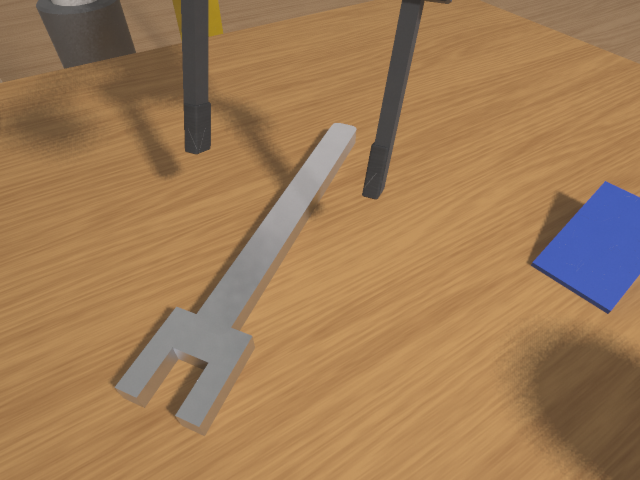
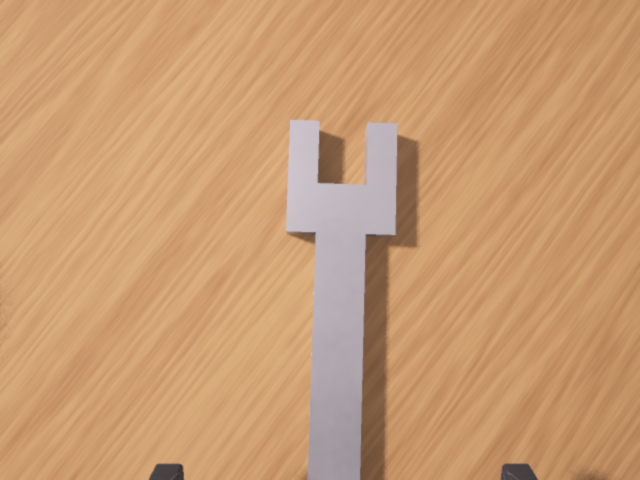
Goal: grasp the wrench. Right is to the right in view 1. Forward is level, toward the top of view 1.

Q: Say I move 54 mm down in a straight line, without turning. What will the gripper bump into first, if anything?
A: The table
